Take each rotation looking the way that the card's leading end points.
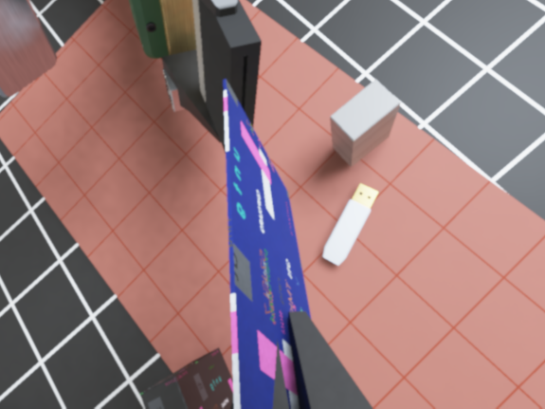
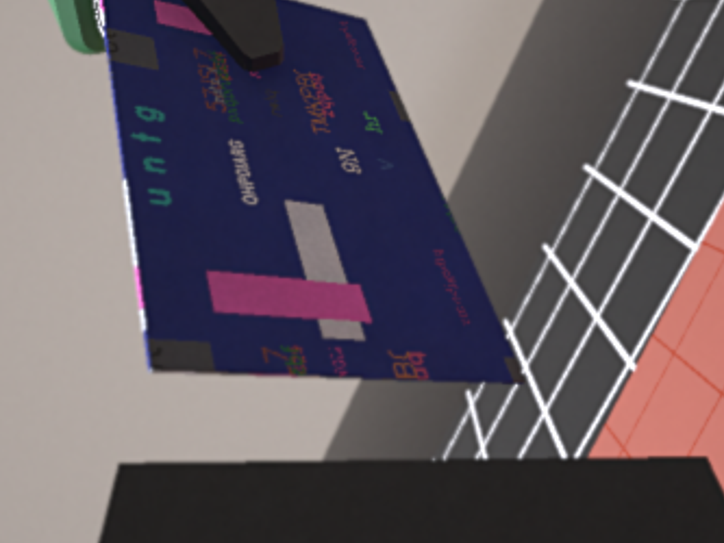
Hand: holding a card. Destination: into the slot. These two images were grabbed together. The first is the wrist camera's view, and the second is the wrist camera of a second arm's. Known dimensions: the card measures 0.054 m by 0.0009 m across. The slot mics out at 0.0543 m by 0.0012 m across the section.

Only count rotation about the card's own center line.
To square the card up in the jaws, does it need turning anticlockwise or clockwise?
clockwise
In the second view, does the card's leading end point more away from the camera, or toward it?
toward
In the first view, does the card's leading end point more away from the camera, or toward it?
away
